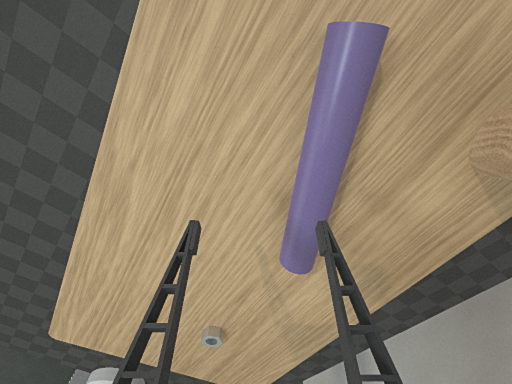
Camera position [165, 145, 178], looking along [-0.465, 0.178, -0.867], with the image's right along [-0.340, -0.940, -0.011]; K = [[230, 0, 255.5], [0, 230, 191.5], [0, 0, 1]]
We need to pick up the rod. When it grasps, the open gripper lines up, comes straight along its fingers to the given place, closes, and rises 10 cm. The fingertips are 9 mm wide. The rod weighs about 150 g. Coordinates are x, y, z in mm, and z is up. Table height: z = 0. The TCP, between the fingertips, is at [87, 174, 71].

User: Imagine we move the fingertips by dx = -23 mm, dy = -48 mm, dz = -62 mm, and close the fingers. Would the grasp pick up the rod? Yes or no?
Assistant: Yes

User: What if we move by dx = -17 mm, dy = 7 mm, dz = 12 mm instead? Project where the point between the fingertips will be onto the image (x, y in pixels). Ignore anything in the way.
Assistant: [256, 261]

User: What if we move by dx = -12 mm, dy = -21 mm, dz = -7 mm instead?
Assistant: [295, 222]

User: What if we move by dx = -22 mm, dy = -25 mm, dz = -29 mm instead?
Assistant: [301, 213]

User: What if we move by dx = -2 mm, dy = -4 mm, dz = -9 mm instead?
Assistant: [264, 216]
